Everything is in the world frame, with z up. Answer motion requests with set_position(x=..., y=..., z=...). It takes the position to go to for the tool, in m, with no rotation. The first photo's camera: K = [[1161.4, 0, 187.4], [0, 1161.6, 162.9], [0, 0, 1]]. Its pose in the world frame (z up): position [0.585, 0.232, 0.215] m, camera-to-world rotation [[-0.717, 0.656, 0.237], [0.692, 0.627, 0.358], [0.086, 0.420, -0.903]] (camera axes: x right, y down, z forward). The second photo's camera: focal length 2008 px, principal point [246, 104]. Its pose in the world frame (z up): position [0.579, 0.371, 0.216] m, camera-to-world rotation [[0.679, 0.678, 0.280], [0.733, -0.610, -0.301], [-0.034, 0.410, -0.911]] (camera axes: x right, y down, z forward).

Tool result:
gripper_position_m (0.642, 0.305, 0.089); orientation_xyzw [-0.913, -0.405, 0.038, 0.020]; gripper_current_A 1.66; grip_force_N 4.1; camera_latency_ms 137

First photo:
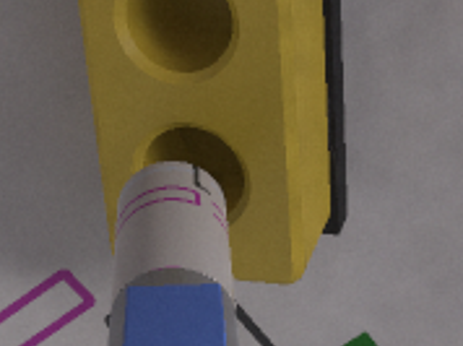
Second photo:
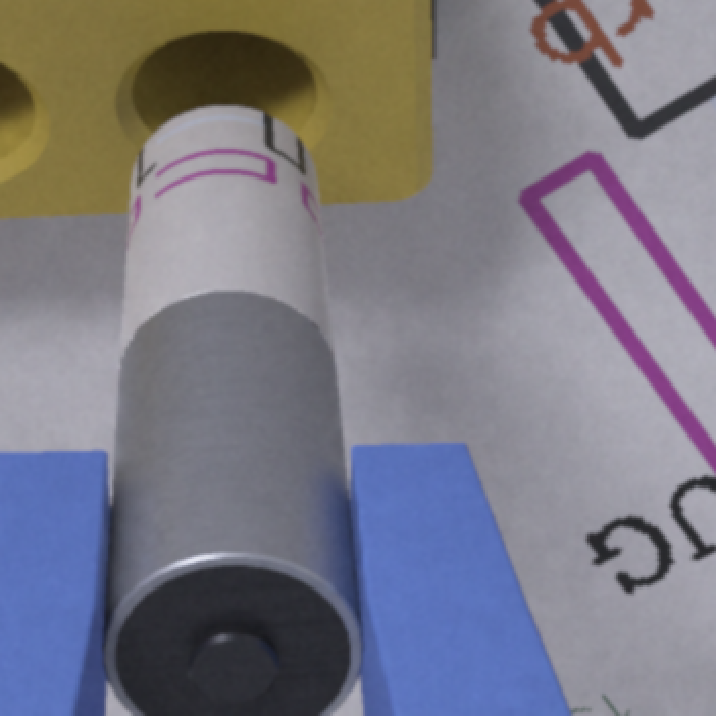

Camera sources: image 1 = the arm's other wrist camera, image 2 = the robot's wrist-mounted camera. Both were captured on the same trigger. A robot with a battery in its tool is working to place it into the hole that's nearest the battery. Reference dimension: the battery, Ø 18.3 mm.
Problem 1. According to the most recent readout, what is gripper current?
1.66 A

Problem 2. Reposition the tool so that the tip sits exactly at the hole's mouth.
set_position(x=0.639, y=0.307, z=0.079)

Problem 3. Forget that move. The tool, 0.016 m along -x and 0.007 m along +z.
set_position(x=0.626, y=0.305, z=0.096)
